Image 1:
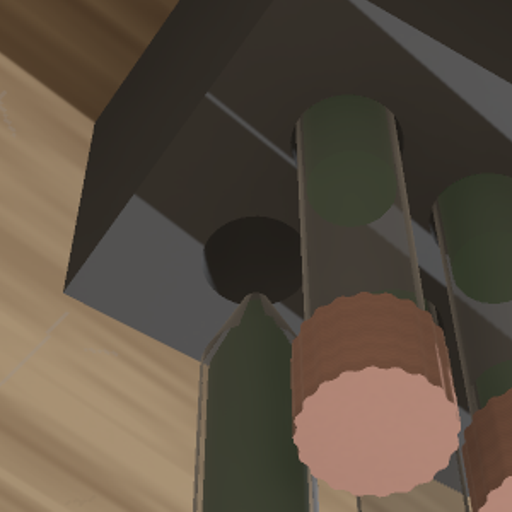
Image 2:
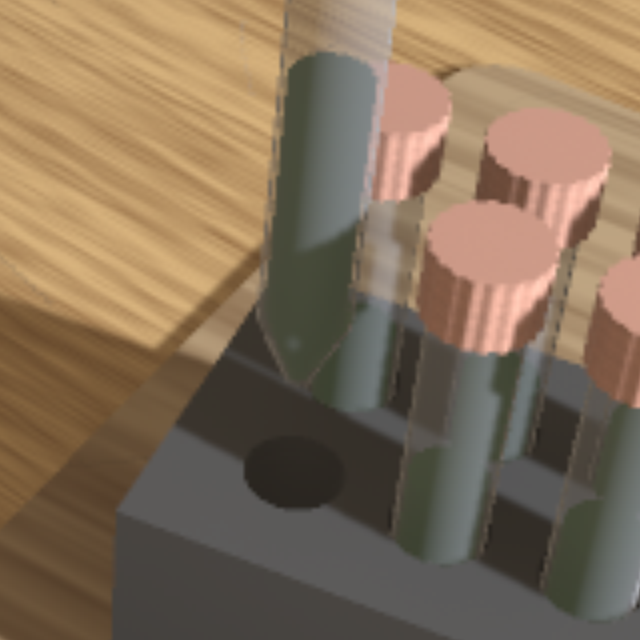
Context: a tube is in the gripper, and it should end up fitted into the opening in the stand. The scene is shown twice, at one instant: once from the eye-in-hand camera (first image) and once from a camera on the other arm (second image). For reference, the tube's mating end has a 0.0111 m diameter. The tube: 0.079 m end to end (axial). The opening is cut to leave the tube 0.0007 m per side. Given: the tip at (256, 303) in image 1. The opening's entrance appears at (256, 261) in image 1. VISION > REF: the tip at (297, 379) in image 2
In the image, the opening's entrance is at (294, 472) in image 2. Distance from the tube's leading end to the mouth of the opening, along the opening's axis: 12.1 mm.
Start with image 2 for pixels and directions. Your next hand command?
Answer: Move the tube 1 mm right and 4 mm toward the camera. Then slide it straight in.
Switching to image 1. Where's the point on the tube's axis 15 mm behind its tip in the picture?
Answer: (256, 403)
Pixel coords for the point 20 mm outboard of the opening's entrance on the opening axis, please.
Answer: (256, 383)
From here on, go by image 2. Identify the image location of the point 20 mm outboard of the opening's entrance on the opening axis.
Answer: (308, 352)
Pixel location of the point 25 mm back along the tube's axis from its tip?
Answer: (316, 216)
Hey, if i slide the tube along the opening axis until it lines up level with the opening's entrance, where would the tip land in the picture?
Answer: (289, 450)
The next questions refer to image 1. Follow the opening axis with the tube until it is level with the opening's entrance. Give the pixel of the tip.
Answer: (256, 234)
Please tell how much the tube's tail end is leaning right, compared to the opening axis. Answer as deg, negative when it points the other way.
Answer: 0
